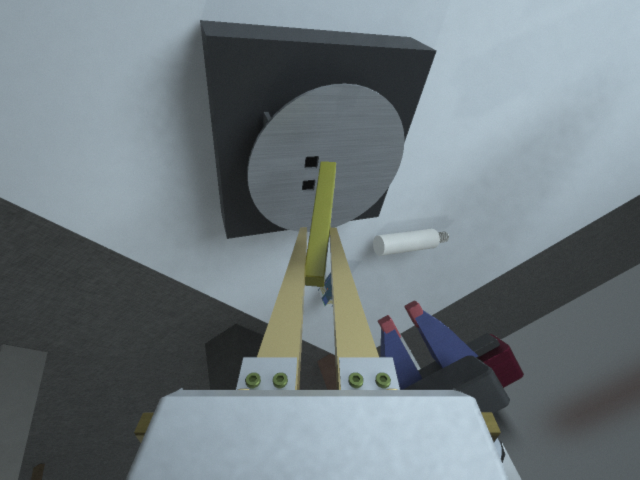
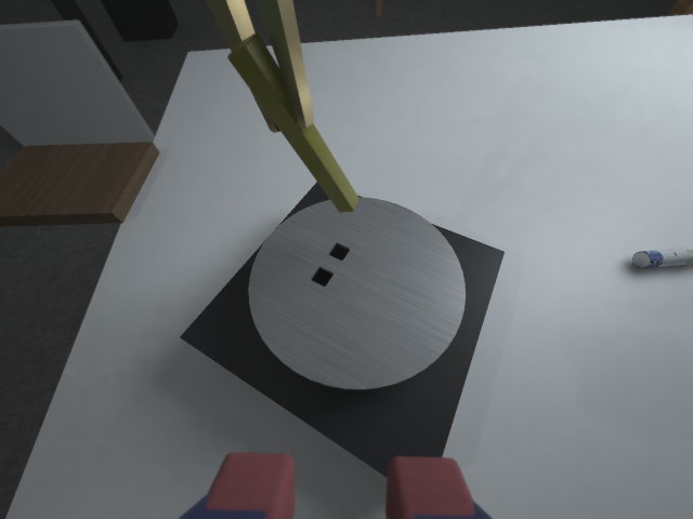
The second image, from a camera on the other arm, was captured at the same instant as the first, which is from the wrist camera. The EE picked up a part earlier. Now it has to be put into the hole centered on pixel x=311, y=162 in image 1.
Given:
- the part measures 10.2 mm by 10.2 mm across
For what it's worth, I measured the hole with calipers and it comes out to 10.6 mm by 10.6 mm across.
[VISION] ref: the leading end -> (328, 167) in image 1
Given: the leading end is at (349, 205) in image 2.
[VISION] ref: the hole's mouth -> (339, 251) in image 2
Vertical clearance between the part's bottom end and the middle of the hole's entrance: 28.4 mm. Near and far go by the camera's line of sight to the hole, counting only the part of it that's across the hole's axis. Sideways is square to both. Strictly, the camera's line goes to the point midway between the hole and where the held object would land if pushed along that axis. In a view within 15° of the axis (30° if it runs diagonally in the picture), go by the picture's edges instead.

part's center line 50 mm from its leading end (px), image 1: (320, 227)
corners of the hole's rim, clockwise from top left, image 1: (305, 156), (319, 155), (317, 168), (304, 169)
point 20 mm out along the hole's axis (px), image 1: (320, 178)
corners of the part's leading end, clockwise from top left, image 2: (345, 200), (358, 198), (353, 211), (340, 212)
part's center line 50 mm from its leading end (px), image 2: (298, 129)
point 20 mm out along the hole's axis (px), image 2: (338, 231)
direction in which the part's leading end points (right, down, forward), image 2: [0.45, 0.53, 0.72]
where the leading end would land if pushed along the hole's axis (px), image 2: (349, 236)
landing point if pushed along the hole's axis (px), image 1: (313, 145)
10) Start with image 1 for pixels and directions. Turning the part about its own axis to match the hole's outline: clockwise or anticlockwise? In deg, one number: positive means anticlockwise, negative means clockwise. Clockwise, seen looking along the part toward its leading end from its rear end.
-9
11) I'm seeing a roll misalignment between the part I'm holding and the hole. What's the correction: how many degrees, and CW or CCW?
9° CW
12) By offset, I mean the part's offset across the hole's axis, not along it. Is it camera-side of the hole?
Yes.
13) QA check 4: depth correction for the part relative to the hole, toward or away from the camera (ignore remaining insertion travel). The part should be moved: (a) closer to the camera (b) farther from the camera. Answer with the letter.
b
